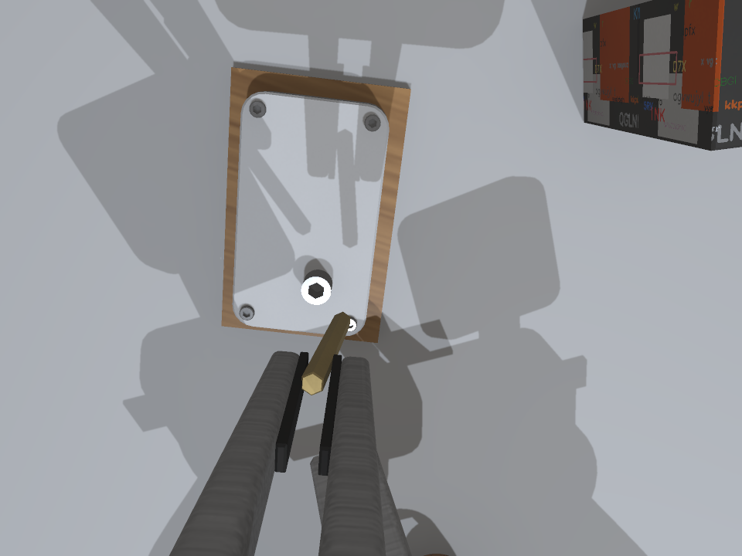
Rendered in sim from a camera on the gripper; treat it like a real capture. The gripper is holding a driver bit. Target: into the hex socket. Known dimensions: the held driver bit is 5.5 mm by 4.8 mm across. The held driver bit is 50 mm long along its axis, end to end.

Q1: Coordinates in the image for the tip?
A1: (342, 320)
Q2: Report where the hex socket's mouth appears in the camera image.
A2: (316, 290)
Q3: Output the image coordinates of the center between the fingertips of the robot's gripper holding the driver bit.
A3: (320, 364)
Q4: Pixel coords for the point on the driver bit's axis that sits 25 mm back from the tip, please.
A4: (329, 346)
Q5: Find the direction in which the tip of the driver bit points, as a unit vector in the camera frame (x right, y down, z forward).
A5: [0.08, -0.20, 0.98]
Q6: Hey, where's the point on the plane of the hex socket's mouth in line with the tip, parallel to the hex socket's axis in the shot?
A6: (345, 294)
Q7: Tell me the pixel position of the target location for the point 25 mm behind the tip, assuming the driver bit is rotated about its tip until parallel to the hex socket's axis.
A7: (337, 358)
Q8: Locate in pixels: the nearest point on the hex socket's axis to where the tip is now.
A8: (309, 316)
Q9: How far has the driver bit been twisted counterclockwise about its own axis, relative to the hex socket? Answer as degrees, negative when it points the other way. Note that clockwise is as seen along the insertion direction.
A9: 1.8
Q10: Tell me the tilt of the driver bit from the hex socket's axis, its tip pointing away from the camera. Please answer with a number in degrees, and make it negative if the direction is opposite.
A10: 6.0
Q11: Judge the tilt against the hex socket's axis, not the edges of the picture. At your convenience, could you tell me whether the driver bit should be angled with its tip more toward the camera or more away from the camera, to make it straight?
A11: Toward
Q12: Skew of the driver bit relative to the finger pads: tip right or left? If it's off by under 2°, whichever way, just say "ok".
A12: Right
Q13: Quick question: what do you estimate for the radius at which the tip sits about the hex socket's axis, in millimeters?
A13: 9.9
